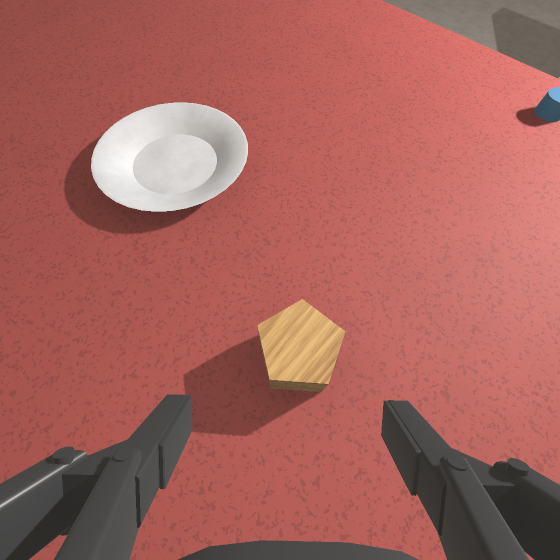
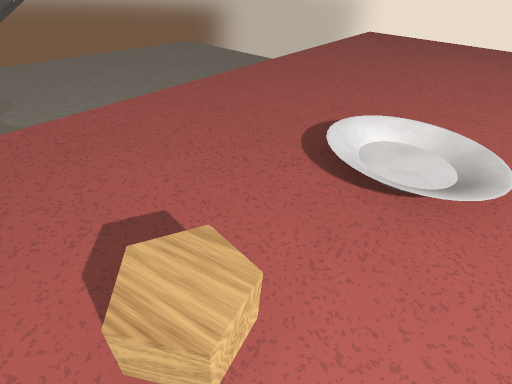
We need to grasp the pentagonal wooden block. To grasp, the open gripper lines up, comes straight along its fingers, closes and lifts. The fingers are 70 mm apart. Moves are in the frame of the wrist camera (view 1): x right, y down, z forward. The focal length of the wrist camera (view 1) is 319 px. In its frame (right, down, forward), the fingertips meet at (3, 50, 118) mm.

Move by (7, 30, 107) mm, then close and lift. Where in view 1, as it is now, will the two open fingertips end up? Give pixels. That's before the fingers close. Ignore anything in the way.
(243, 391) and (343, 394)

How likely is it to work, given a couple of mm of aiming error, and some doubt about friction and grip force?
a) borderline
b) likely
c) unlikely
c
